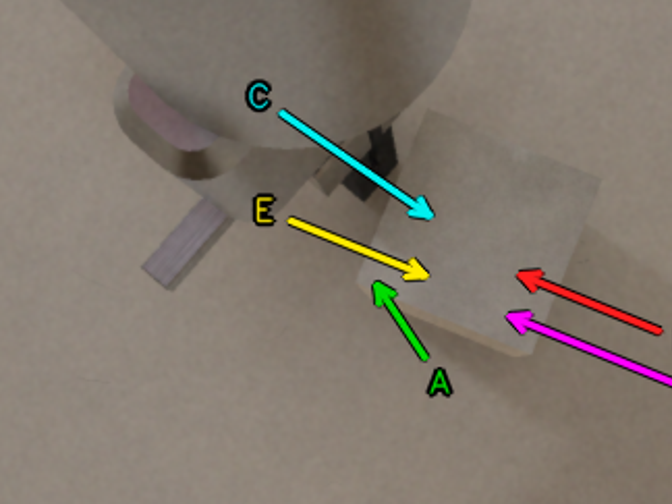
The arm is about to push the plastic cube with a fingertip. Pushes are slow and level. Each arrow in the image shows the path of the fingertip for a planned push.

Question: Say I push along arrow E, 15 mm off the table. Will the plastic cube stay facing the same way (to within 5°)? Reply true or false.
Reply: false
